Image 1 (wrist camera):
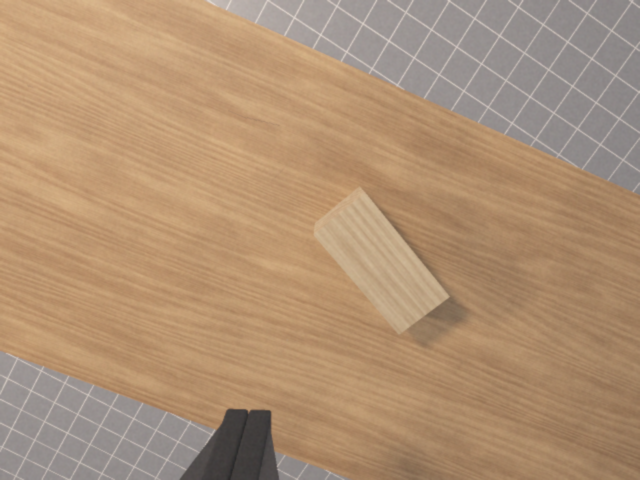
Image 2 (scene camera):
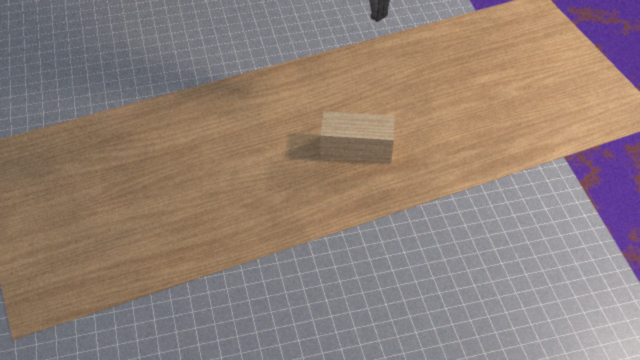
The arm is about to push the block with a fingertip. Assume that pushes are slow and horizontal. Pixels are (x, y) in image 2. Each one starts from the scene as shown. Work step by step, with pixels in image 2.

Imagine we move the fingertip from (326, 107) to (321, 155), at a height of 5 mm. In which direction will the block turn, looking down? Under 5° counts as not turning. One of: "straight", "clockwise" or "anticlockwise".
Center of mass: (357, 137)
Looking along the push, its line passes 34 mm right of the center of mass.
Pushing on the right turns it counterclockwise.
Answer: anticlockwise

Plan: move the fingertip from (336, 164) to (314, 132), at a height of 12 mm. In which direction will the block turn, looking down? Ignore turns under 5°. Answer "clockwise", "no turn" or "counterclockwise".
Center of mass: (357, 137)
Looking along the push, its line passes 32 mm left of the center of mass.
Pushing on the left turns it clockwise.
Answer: clockwise
